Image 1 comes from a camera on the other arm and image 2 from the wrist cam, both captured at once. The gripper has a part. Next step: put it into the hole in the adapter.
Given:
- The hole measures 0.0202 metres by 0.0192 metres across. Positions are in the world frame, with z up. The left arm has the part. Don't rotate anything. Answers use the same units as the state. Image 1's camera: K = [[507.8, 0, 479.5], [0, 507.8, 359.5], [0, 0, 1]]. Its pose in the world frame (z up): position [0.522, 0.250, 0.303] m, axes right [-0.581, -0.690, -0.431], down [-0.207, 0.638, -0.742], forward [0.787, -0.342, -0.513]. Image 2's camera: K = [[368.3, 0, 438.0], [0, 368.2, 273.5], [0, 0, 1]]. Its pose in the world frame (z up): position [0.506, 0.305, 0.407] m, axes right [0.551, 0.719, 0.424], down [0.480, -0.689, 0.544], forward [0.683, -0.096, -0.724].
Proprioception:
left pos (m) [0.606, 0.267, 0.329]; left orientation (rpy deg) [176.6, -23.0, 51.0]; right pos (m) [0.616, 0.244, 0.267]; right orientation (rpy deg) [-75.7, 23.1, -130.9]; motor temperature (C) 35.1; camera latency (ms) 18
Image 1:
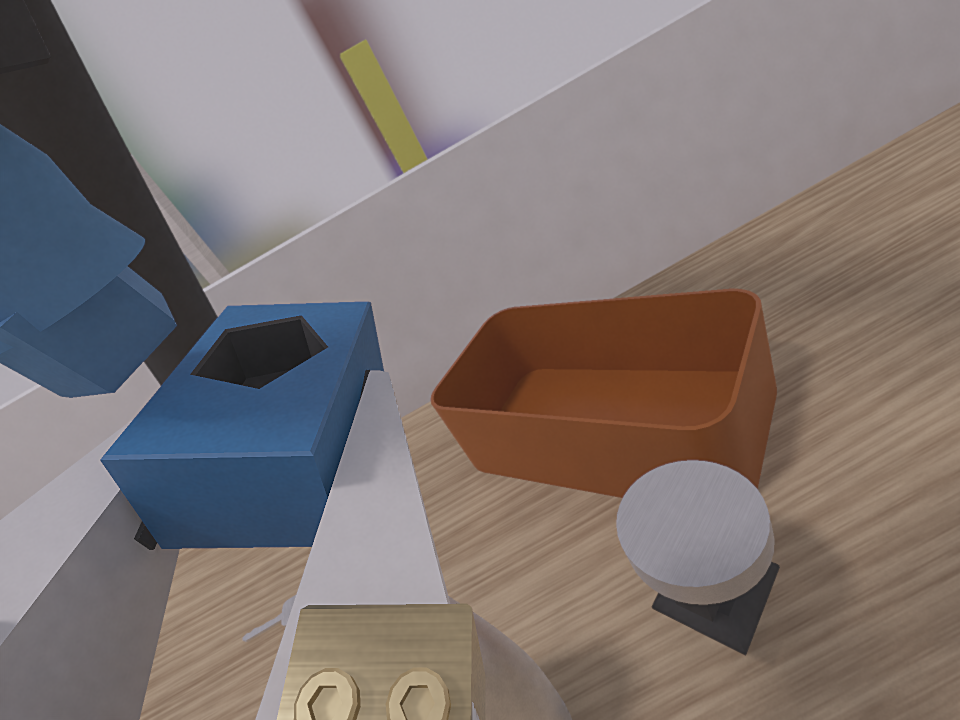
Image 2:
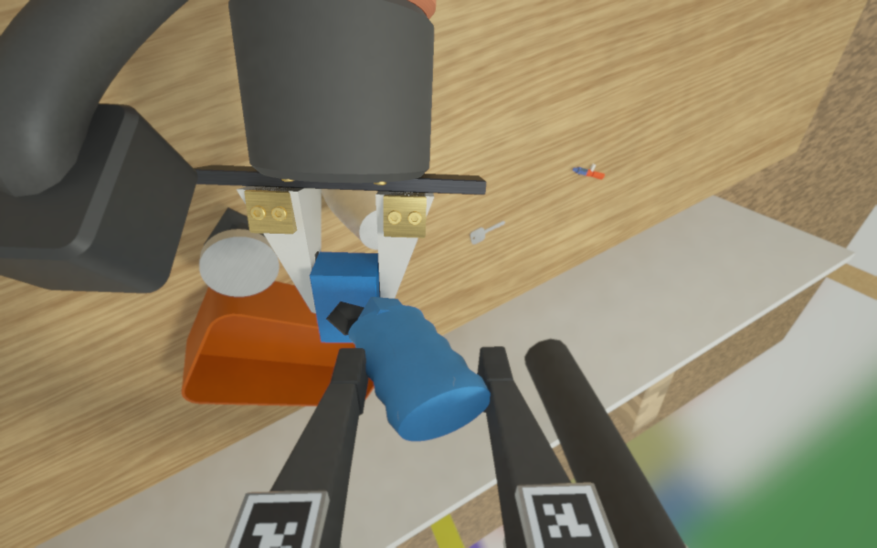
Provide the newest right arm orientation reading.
[-75.7, 23.1, -130.9]
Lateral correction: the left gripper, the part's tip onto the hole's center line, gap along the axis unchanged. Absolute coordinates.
[0.604, 0.251, 0.323]
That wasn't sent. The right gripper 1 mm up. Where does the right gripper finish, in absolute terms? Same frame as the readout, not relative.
[0.616, 0.244, 0.268]
